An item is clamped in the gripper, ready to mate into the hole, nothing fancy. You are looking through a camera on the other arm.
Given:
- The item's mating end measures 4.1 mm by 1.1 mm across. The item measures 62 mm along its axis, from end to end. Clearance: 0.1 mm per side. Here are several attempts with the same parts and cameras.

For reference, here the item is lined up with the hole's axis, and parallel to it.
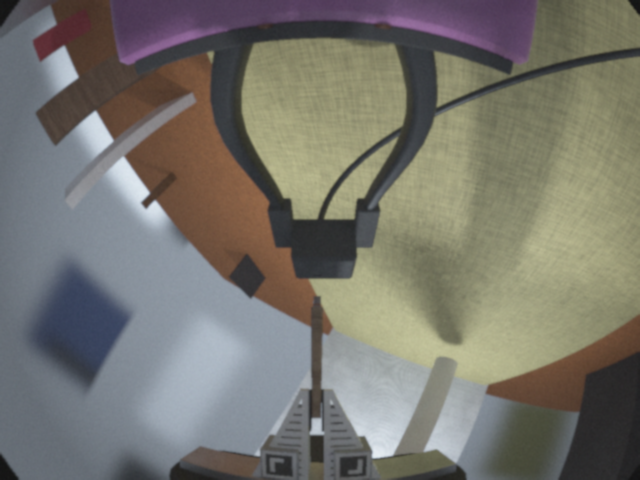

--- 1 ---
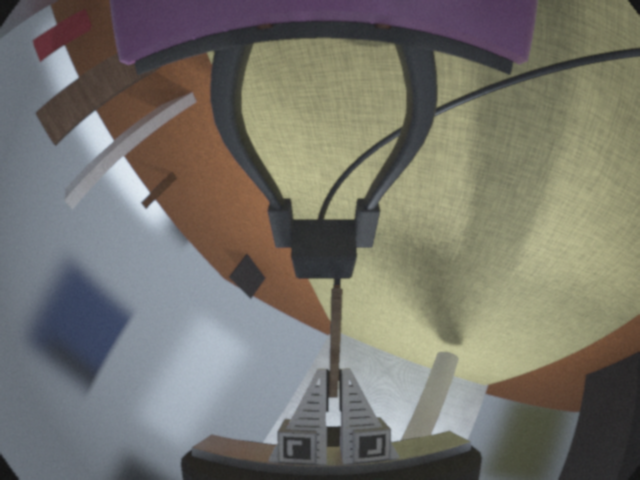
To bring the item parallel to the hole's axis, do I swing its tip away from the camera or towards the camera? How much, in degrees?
2 degrees towards
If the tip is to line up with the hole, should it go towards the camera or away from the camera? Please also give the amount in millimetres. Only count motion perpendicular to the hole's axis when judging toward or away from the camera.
0.8 mm towards
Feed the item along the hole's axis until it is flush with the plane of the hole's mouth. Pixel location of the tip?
(337, 276)
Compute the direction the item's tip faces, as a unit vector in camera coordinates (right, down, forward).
[0.05, -0.82, 0.57]

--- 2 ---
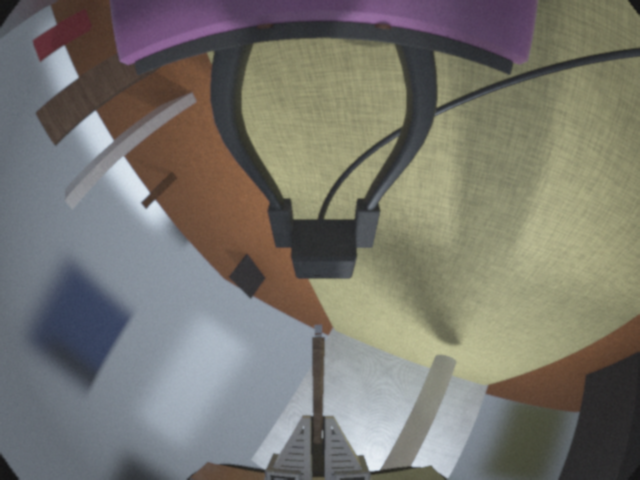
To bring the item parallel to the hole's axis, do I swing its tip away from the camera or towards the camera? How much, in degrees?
3 degrees away
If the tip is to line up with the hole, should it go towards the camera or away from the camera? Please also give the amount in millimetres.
3.3 mm towards
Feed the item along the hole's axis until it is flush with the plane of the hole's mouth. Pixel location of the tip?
(319, 278)
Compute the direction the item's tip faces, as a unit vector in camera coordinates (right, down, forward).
[0.00, -0.87, 0.49]

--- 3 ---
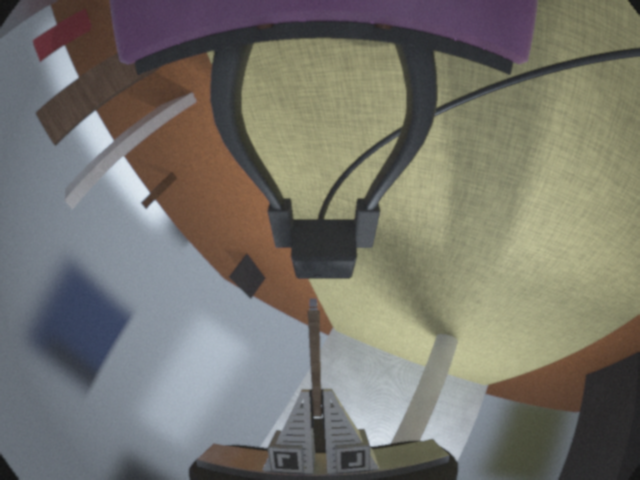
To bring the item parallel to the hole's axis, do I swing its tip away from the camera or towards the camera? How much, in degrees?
7 degrees away
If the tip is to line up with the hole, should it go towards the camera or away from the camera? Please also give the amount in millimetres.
1.5 mm towards
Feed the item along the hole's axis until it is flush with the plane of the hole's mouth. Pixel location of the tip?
(313, 276)
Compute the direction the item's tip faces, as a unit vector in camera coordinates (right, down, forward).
[-0.04, -0.90, 0.43]

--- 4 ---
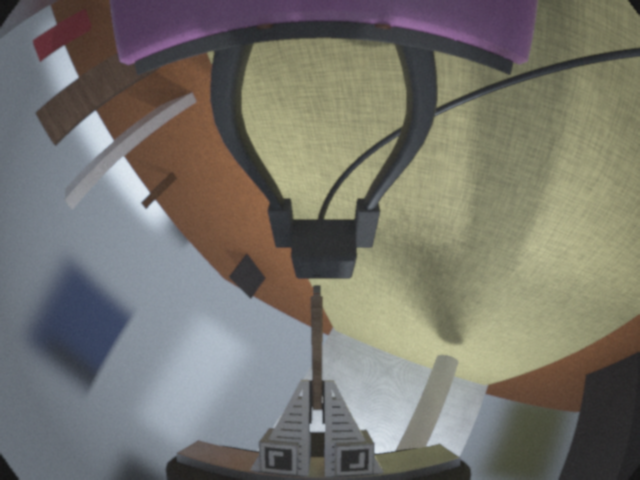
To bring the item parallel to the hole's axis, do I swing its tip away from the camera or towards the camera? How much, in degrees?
0 degrees
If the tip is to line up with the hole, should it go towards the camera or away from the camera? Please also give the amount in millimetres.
3.6 mm away
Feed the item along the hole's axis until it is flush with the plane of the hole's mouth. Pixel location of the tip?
(317, 272)
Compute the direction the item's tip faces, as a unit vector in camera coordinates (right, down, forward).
[-0.01, -0.85, 0.53]

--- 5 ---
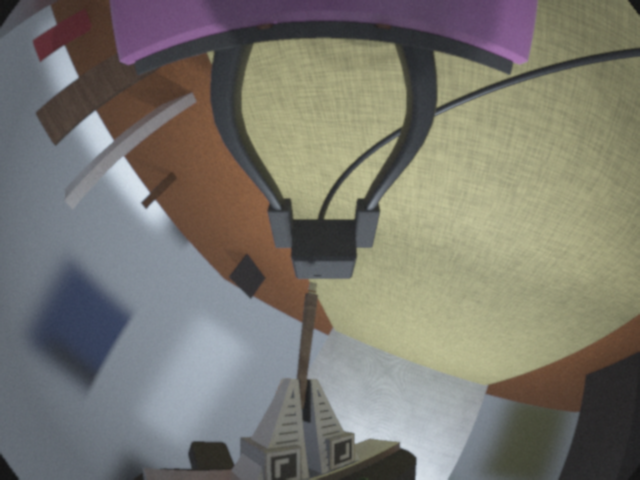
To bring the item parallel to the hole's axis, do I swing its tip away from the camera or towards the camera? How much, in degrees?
4 degrees away
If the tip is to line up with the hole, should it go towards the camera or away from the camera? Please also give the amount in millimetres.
7.0 mm away
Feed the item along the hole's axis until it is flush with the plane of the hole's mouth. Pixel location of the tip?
(313, 270)
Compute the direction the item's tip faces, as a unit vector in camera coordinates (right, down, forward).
[0.10, -0.87, 0.48]

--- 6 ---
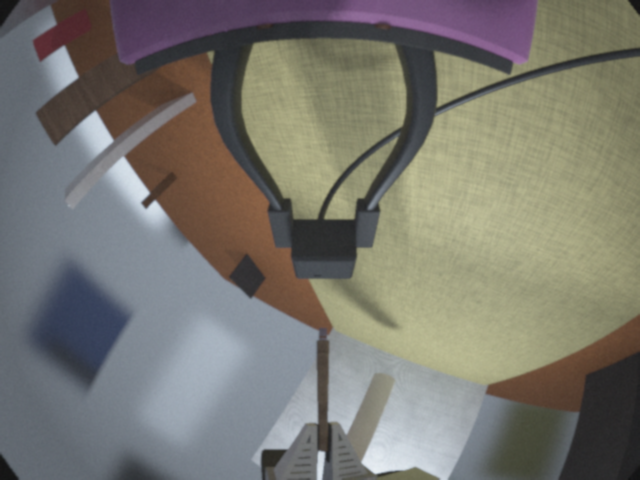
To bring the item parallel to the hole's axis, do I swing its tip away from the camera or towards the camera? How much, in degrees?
0 degrees
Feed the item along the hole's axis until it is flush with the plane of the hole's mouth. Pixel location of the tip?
(323, 275)
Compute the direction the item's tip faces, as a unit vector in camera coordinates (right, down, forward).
[0.00, -0.84, 0.54]

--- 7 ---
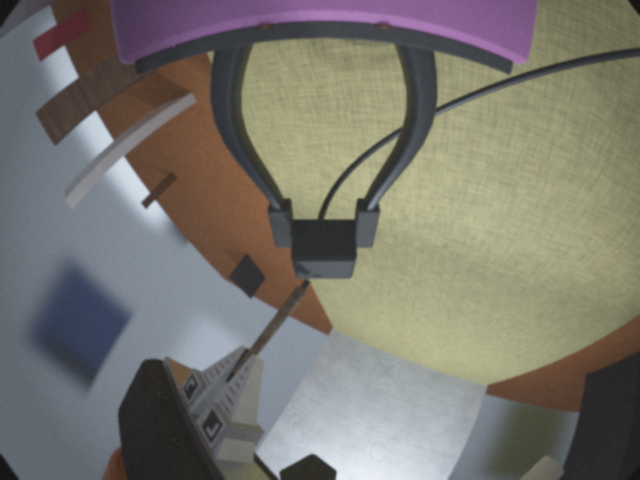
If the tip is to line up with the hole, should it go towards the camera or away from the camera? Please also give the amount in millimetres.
0.3 mm towards
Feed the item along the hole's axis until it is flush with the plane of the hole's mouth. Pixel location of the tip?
(308, 275)
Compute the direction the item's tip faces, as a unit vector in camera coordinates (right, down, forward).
[0.55, -0.69, 0.47]
